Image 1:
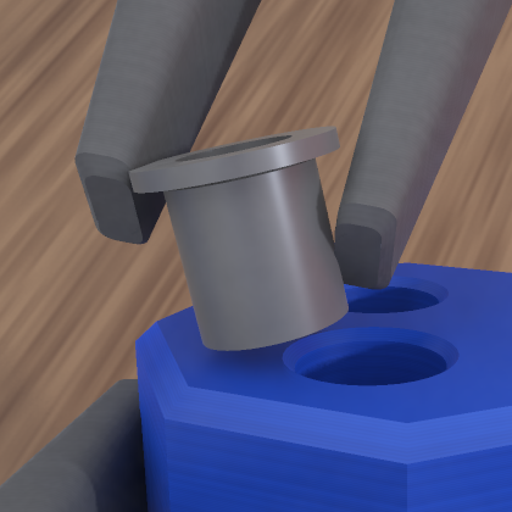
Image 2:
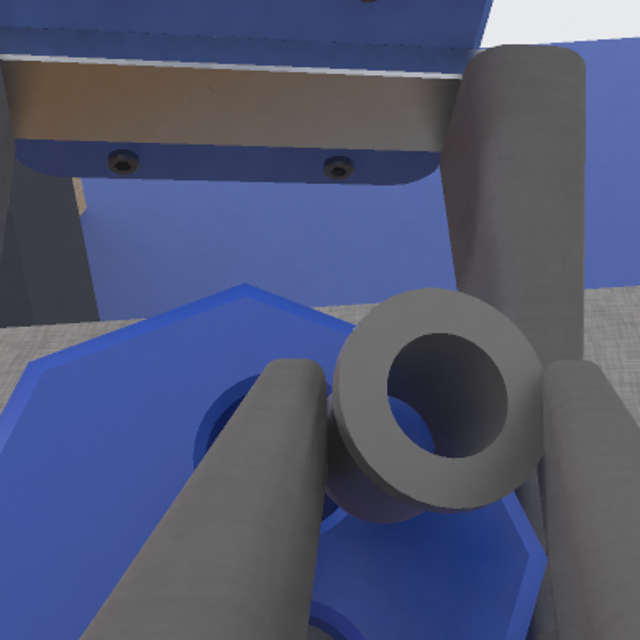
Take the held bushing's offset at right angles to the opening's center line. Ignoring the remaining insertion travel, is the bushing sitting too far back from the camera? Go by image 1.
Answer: Yes.
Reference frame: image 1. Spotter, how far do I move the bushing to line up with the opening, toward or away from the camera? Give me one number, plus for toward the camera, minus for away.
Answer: +1.5 mm
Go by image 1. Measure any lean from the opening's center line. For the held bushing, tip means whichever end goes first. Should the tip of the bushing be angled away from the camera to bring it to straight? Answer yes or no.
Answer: yes
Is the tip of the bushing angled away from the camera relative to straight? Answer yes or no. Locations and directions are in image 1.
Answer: no
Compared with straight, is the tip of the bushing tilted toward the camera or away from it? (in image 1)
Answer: The tip is tilted 2° toward the camera.
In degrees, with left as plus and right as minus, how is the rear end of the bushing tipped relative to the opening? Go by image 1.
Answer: +11°
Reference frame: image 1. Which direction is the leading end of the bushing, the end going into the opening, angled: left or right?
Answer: right
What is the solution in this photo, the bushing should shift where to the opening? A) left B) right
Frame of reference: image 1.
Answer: B
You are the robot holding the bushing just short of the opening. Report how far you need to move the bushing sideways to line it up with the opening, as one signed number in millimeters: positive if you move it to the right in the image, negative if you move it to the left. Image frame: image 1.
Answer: +9.8 mm
